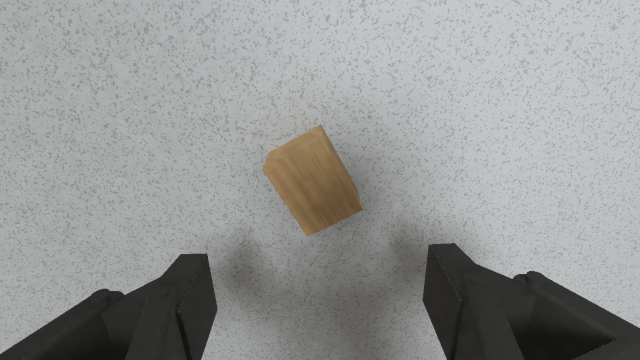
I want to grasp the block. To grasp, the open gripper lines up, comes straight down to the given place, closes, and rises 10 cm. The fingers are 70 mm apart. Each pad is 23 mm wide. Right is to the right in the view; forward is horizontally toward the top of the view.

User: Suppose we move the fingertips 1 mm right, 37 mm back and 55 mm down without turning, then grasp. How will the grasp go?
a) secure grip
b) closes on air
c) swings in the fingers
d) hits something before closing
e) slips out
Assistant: b

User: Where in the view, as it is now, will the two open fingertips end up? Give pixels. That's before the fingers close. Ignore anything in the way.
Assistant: (251, 269) and (387, 263)

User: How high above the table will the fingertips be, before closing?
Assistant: 16 mm

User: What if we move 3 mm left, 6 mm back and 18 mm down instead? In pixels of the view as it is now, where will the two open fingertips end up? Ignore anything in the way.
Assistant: (219, 264) and (401, 256)

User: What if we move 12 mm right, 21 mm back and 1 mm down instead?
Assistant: (253, 328) and (449, 319)
